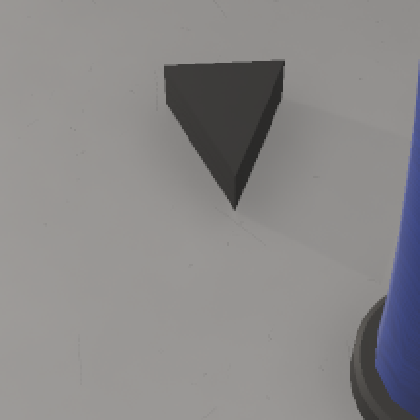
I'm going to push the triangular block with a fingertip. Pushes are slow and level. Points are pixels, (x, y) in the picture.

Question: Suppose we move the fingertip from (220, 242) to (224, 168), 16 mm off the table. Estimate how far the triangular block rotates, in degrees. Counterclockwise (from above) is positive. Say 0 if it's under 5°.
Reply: 16
